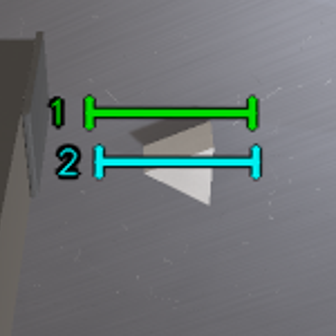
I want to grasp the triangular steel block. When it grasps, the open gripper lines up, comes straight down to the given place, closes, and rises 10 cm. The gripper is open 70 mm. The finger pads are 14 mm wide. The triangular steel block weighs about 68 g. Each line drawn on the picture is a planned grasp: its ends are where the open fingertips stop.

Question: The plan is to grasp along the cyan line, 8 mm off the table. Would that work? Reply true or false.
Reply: true
